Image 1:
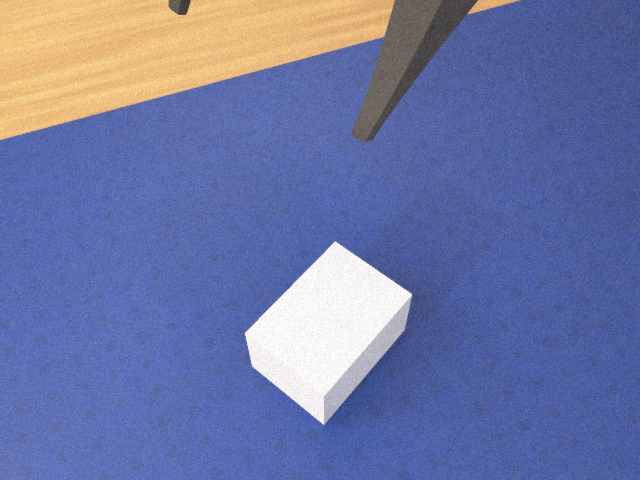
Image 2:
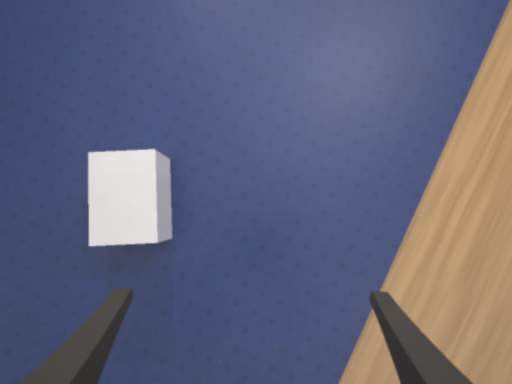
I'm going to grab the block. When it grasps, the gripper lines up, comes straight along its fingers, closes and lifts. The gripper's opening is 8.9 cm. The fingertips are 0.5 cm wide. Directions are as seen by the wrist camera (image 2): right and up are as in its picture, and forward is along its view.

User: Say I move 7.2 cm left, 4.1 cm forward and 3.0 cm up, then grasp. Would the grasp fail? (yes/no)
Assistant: yes
